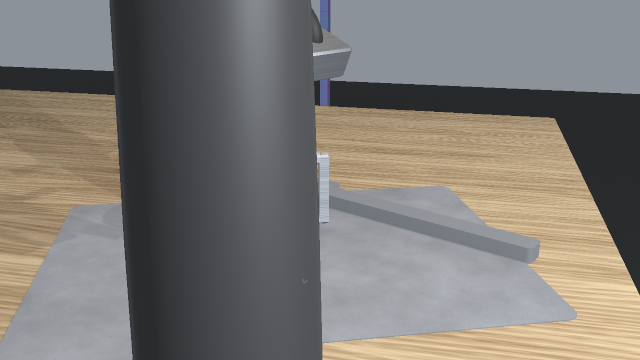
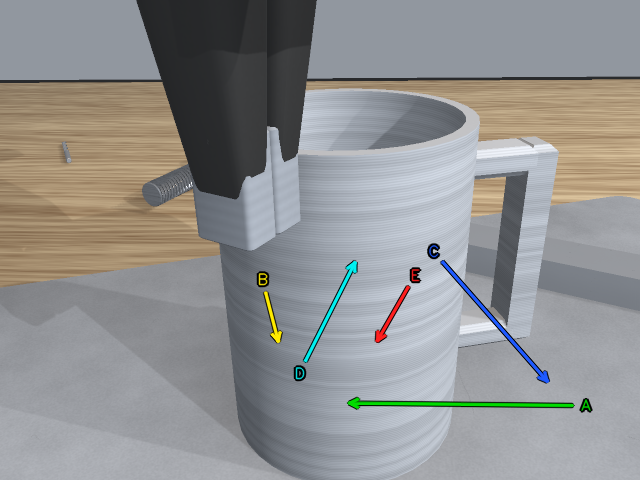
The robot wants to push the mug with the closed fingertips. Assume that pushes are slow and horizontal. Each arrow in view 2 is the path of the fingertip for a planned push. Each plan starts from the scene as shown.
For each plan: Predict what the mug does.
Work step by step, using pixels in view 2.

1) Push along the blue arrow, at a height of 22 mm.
Center of mass: (362, 289)
Path: (442, 262) to (547, 381)
Looking along the push, its line passes 49 mm left of the center of mass.
Pushing on the left turns it clockwise.
Answer: It slides, and turns clockwise by about 45° (seen from above).

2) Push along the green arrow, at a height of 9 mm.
Center of mass: (362, 289)
Path: (572, 405) to (349, 403)
Looking along the push, its line passes 13 mm left of the center of mass.
Pushing on the left turns it clockwise.
Answer: It slides, and turns clockwise by about 20° (seen from above).
